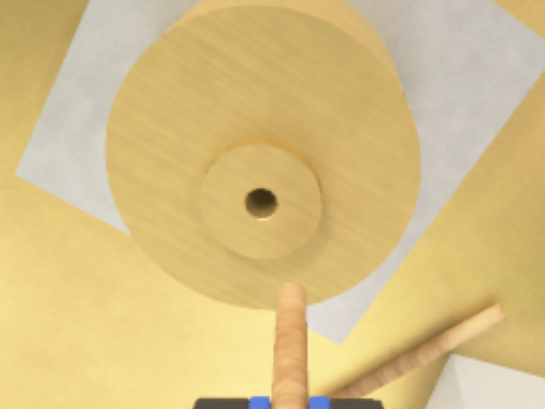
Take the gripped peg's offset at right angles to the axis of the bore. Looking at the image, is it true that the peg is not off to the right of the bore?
No

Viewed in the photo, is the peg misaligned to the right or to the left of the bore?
Right

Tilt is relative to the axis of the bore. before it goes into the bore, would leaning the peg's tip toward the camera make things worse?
no

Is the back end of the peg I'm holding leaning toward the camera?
Yes.

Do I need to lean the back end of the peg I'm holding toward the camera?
No.

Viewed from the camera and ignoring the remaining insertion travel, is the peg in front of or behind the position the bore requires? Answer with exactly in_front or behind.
behind

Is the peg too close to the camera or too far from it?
Too far

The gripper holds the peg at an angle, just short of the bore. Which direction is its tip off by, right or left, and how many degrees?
Left, 1.7 degrees
